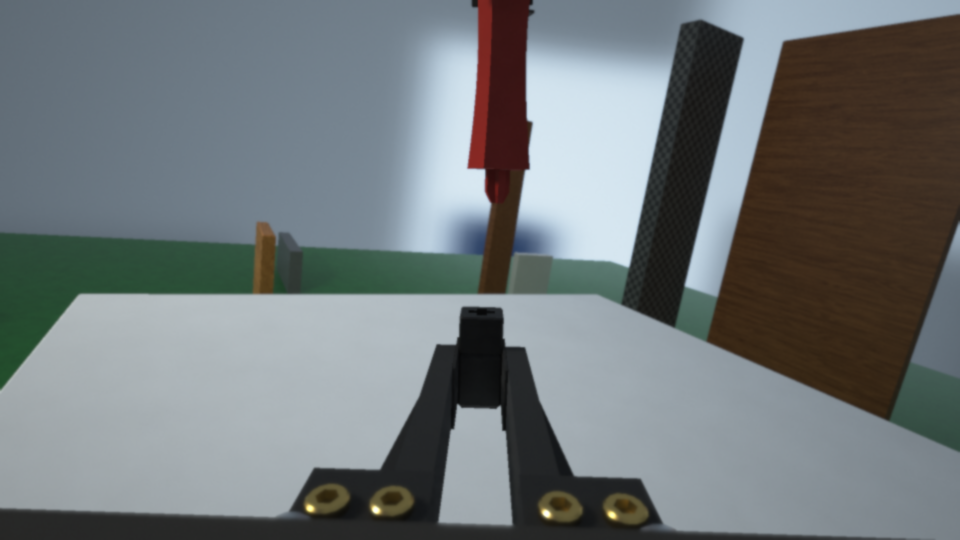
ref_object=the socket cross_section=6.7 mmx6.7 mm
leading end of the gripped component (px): (496, 203)
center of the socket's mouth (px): (481, 311)
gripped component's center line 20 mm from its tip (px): (499, 117)
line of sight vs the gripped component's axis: 87°
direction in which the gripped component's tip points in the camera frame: [-0.03, 0.98, 0.18]
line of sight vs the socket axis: 75°
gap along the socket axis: 27.1 mm
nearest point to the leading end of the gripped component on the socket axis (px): (485, 203)
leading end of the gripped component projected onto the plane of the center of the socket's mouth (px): (492, 310)
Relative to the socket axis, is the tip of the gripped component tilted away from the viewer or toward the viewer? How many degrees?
0°
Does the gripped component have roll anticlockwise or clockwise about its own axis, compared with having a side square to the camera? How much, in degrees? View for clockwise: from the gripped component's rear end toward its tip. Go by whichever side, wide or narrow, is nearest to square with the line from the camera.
anticlockwise, 22°
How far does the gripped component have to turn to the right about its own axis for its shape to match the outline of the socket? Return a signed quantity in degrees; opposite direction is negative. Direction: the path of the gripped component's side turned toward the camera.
-21
